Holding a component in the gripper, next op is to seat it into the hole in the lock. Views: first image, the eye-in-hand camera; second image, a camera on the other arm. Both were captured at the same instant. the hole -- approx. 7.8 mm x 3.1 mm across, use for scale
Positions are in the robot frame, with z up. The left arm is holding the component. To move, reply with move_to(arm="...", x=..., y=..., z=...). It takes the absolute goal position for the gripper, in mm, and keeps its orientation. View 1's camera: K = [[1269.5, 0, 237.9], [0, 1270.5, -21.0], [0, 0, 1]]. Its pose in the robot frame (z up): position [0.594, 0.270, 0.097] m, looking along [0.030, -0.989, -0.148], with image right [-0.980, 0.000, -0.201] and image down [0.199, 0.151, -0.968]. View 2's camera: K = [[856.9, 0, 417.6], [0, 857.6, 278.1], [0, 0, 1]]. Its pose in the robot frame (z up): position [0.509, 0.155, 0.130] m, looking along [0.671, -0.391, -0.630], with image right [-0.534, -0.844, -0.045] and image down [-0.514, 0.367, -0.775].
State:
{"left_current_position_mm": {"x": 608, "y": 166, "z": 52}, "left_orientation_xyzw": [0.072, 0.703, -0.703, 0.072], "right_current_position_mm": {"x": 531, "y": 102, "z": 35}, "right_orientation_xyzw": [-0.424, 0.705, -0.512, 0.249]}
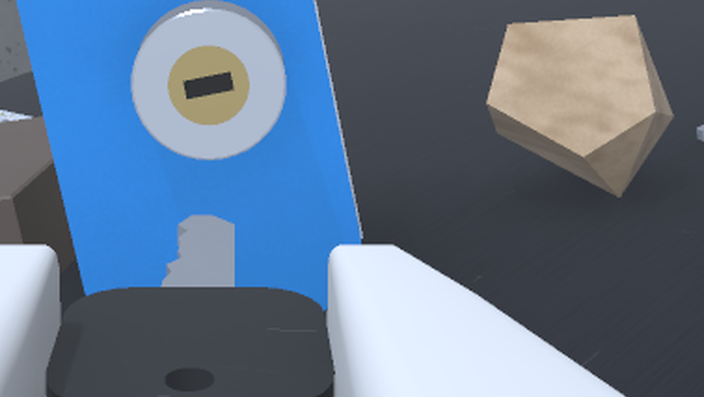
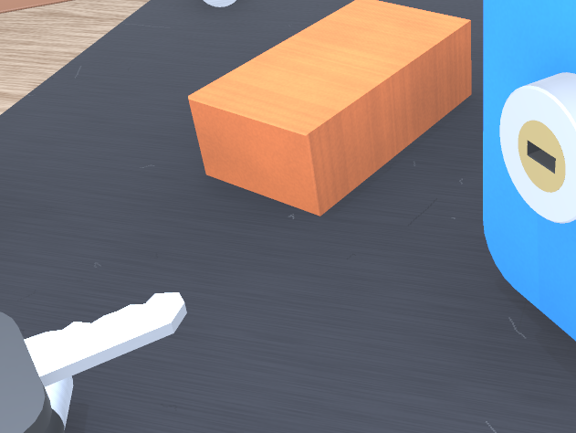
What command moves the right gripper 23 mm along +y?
move_to(arm="right", x=531, y=125, z=35)
